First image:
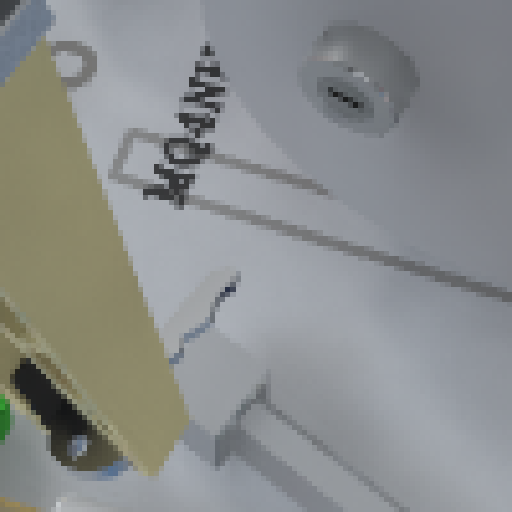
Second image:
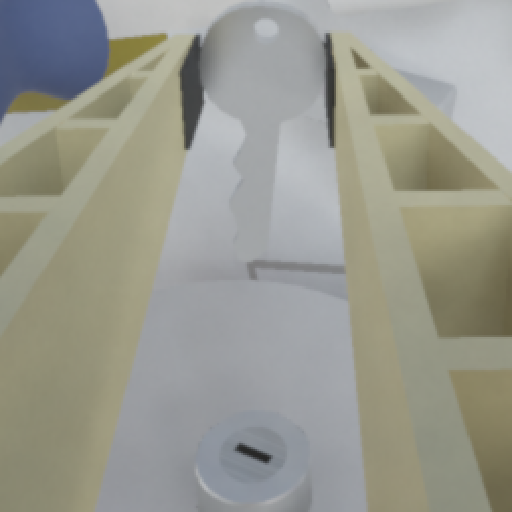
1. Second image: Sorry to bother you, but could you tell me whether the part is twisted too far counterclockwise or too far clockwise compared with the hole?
Counterclockwise
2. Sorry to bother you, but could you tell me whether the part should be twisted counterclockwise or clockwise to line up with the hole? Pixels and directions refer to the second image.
Clockwise
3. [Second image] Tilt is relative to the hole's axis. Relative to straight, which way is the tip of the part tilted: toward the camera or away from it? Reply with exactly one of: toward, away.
away
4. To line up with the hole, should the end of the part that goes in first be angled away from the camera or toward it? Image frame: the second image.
toward
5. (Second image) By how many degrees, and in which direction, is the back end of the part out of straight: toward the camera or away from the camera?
4°, toward the camera
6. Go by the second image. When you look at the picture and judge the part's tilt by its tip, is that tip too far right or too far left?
The tip is too far left.
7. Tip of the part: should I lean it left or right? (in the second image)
Right.
